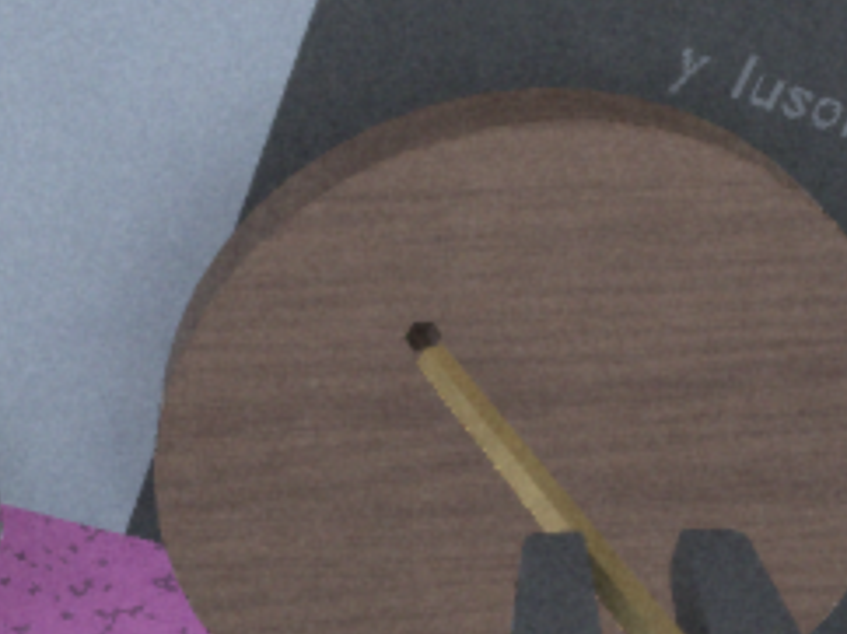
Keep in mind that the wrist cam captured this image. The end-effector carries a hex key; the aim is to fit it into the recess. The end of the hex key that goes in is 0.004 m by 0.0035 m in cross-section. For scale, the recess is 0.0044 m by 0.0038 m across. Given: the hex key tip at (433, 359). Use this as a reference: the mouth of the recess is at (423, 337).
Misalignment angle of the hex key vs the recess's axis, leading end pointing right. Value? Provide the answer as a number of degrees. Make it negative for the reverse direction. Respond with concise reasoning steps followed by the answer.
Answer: Leading end at (433, 359)
30 mm back along its center line: (562, 520)
If it were straight, that would be at (474, 527)
The difference has a component of 88.1 px right
At about 11.24 px/mm, that's 88.1 / 11.24 = 7.8 mm
Its back end leans asin(7.8 / 30) = 15° that way, so its leading end points left
Final answer: -15
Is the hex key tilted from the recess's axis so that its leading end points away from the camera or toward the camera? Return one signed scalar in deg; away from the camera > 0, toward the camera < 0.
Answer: -5
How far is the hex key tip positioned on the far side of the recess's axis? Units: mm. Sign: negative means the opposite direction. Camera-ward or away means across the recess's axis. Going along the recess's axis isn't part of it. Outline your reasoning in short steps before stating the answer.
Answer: Leading end at (433, 359), recess at (423, 337)
Gap along the axis ≈ 9.2 mm
Pushed straight in, it lands at (423, 319)
Its miss has a component of 17.1 px toward the camera
Scale that way ≈ 7.65 px/mm
Offset = 17.1 / 7.65 = 2.2 mm
Final answer: -2.2
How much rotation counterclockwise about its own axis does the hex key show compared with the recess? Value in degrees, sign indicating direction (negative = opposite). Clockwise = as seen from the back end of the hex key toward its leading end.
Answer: 0
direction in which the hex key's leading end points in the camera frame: [-0.33, -0.43, 0.84]
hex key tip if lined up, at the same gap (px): (432, 377)
